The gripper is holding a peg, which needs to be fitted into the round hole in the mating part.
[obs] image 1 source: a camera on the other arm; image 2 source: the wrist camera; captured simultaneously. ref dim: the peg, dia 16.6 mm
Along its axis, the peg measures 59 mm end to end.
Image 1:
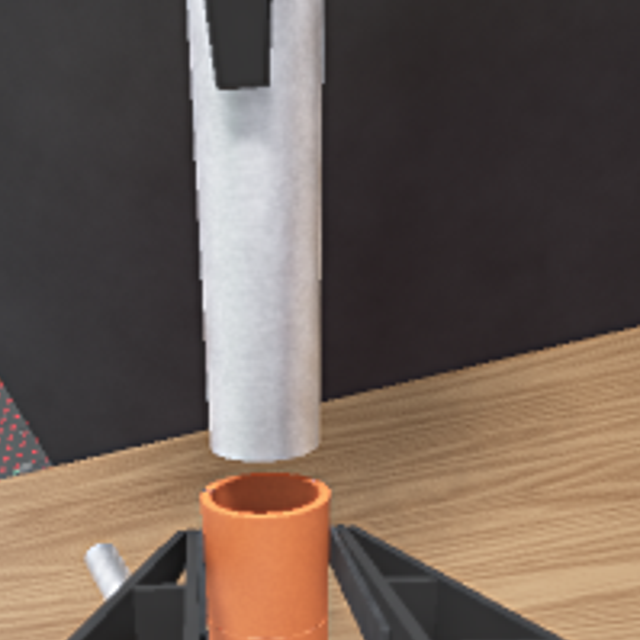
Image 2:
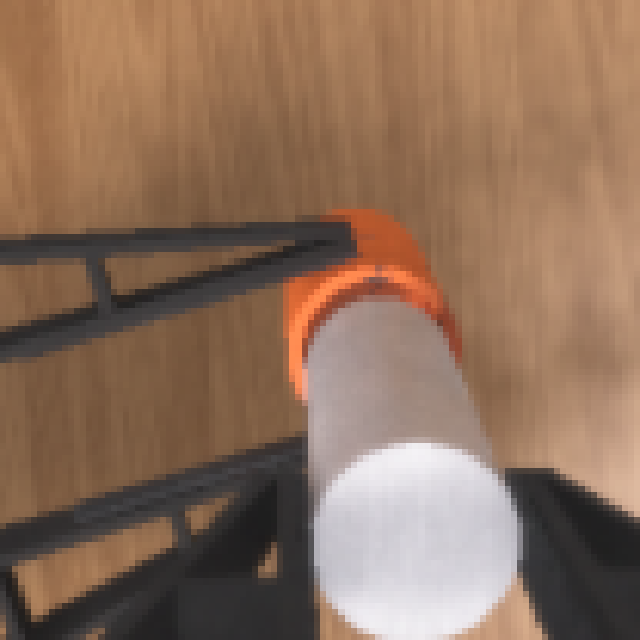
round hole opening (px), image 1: (264, 493)
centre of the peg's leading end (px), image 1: (264, 443)
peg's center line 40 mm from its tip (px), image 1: (257, 149)
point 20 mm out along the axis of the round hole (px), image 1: (261, 365)
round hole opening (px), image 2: (374, 353)
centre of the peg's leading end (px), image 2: (379, 370)
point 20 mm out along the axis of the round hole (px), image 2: (385, 395)
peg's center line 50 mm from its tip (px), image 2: (408, 511)
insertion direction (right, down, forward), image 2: [-0.02, -0.35, 0.94]
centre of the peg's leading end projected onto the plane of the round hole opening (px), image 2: (374, 354)
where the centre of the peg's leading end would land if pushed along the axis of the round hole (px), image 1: (265, 493)
